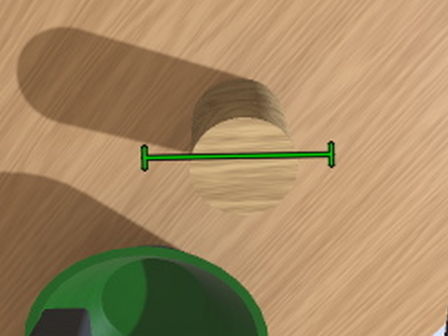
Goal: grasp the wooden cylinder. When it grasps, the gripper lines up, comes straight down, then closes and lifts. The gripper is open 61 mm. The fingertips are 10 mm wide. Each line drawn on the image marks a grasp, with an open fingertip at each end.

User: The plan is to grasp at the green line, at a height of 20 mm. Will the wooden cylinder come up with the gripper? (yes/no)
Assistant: yes
